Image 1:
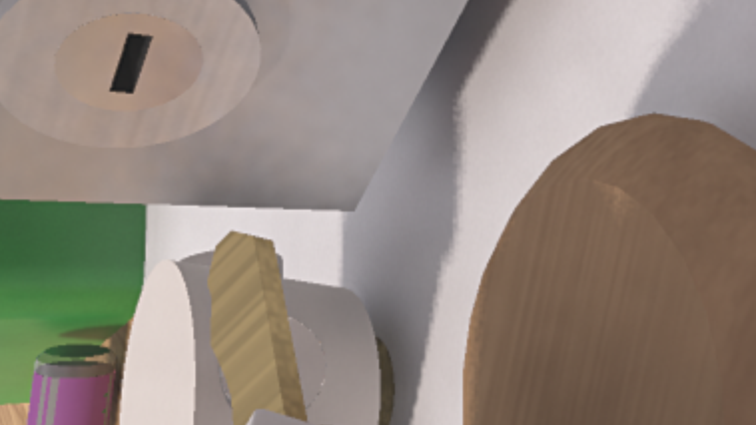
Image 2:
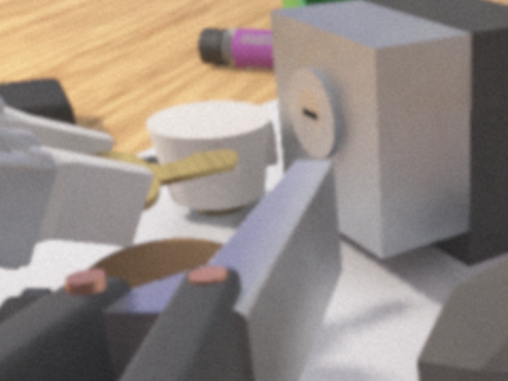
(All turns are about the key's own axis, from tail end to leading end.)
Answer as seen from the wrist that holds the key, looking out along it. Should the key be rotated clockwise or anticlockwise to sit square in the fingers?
Anticlockwise
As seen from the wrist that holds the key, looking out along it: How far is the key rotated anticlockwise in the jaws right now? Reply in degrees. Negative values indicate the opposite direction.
-18
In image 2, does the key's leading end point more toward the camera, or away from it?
Away
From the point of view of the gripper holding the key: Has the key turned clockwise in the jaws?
Yes
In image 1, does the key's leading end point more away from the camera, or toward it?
Away
